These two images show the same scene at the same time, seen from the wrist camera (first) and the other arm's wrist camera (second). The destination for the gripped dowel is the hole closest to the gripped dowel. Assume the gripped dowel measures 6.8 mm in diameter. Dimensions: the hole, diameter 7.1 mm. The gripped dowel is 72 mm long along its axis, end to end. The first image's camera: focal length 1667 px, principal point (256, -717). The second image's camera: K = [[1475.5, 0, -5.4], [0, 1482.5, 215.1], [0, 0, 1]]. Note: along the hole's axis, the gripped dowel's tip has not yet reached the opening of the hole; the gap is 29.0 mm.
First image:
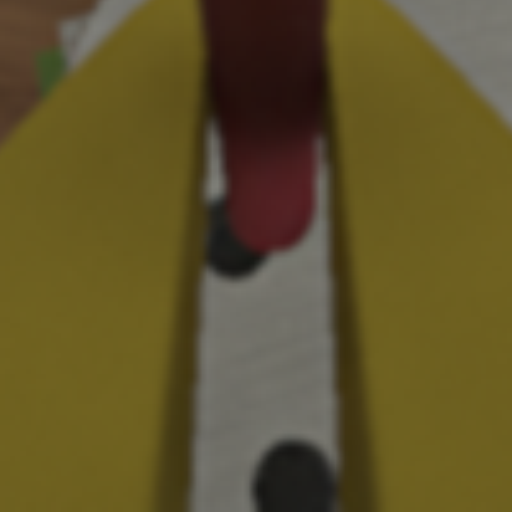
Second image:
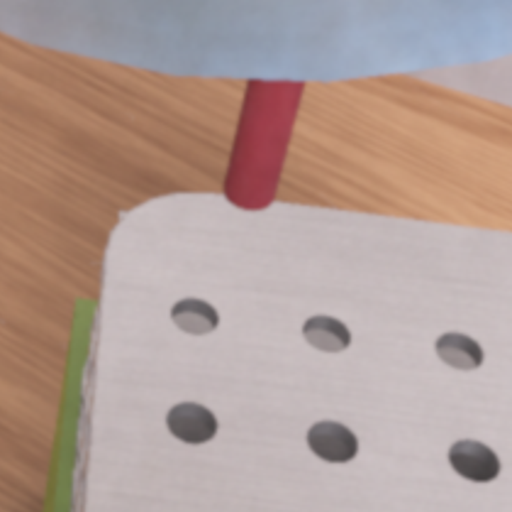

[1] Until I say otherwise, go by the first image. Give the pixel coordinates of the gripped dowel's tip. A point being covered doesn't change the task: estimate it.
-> (271, 202)
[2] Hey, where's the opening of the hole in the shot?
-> (234, 234)
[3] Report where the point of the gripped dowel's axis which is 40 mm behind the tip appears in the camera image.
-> (265, 56)
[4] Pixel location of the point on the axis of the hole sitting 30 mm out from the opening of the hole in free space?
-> (228, 158)
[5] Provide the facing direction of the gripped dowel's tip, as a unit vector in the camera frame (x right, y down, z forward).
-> [0.01, 0.63, 0.77]
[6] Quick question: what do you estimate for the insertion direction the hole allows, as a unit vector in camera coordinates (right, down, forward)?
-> [0.00, 0.63, 0.77]
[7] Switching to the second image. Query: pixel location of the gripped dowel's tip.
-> (248, 192)
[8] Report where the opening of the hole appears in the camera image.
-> (194, 316)
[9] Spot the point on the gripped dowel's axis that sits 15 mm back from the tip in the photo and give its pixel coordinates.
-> (270, 104)
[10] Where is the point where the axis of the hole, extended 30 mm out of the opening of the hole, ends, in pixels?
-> (232, 165)
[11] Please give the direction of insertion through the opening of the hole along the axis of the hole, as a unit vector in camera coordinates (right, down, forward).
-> [-0.07, 0.70, 0.71]
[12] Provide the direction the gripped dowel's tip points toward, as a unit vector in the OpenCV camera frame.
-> [-0.05, 0.70, 0.71]
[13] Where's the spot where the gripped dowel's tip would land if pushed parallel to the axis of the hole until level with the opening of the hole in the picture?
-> (210, 337)
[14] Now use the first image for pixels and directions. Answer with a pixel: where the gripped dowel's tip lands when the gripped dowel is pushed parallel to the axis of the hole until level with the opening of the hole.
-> (270, 270)
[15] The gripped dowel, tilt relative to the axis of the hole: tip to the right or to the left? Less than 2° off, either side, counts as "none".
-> none
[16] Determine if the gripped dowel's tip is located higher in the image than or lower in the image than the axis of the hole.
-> lower
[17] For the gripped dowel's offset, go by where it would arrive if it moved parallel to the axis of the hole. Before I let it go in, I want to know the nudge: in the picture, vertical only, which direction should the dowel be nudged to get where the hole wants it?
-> Up
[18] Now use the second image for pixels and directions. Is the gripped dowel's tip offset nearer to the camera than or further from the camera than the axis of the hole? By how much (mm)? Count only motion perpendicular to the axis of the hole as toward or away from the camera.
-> nearer, 3.1 mm
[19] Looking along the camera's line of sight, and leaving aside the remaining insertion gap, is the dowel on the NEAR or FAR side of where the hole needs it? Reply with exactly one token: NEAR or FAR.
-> NEAR
